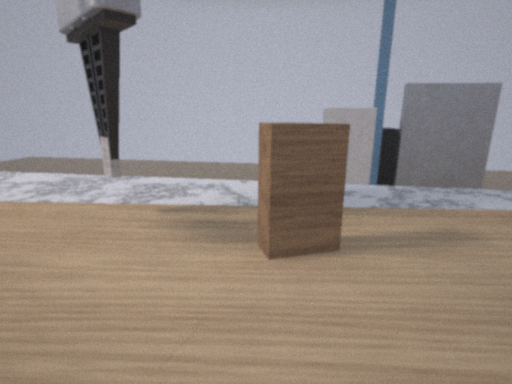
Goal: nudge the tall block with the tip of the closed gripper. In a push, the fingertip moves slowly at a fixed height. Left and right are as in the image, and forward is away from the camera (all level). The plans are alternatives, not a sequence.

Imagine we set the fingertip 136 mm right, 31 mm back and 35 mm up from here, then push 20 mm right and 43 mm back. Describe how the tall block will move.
It starts to tip over.

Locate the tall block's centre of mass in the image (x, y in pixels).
(300, 188)

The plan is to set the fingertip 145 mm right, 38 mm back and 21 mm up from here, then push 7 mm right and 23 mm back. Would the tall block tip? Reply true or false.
true

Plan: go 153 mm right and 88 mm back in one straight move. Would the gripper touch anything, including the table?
Yes.
